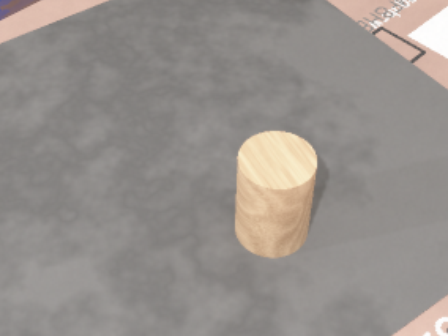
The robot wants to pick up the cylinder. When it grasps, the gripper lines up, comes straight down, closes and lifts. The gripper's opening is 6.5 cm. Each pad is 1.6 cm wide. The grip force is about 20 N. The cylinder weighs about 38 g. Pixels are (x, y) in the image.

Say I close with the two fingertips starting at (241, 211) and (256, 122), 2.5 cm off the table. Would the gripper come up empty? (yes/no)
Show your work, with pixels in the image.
Way in: a finger hits the cylinder at (243, 174).
Answer: yes
